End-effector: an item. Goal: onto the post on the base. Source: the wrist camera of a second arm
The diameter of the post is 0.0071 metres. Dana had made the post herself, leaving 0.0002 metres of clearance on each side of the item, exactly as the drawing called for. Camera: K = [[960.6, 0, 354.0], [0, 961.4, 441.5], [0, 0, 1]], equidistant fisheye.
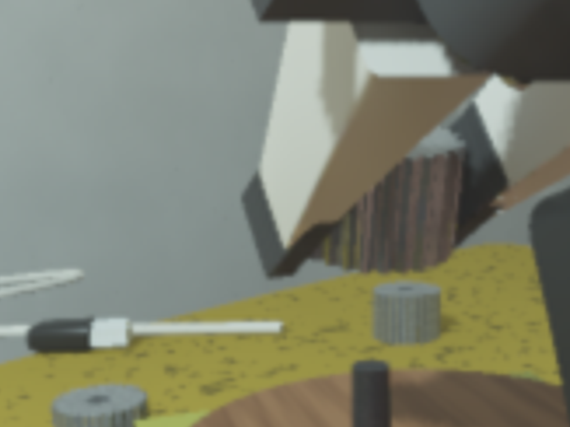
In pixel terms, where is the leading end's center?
(373, 243)

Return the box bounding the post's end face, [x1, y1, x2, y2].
[350, 359, 390, 371]

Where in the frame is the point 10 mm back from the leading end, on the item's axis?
(377, 188)

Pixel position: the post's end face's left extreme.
(350, 365)

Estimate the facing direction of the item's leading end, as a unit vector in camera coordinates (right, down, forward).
[-0.06, 0.83, 0.55]

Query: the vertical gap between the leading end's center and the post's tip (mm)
22 mm

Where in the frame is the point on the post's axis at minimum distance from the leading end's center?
(368, 243)

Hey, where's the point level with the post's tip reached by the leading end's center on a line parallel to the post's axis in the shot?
(375, 364)

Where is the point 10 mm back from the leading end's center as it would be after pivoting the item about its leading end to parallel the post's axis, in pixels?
(372, 186)

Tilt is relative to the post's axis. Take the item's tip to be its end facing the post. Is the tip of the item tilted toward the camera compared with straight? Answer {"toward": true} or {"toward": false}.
{"toward": false}

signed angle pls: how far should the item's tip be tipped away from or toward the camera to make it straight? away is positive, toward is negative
-12°

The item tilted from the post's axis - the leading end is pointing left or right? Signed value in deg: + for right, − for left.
-5

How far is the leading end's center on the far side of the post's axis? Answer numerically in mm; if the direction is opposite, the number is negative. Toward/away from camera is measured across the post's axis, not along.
1

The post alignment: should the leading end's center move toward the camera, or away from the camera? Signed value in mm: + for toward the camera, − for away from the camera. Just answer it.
1
